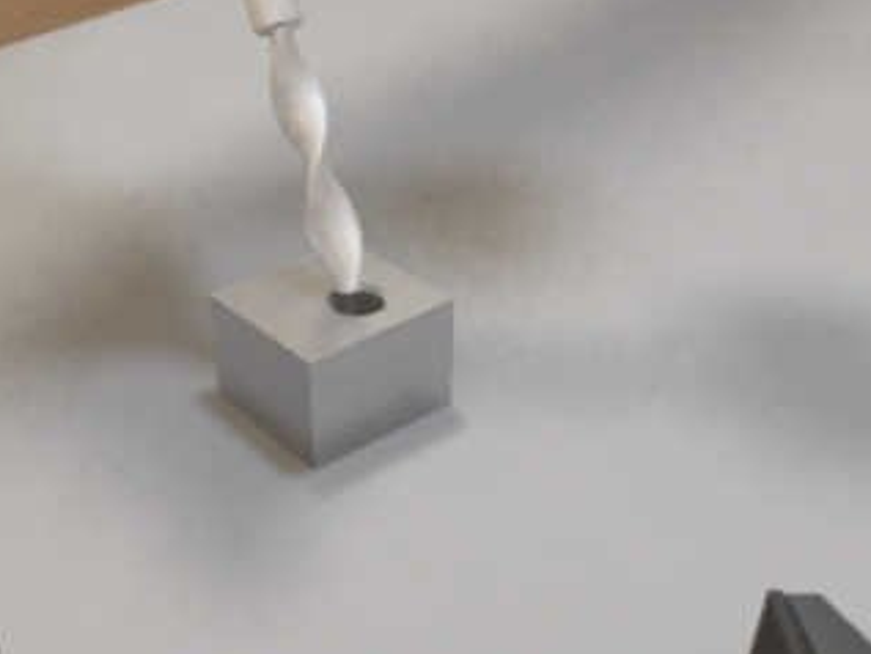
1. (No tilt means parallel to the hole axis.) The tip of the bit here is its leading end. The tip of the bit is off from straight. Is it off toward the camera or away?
toward
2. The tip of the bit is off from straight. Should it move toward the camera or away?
away
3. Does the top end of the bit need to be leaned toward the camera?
Yes
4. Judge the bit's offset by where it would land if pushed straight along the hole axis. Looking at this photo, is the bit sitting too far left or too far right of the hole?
It's sitting too far left.
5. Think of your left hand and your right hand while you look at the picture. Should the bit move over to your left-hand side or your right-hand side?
It should move over to the right-hand side.
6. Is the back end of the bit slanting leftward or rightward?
It slants leftward.
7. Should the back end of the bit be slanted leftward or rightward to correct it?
It should be slanted rightward.
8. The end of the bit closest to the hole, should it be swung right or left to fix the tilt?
It should be swung left.
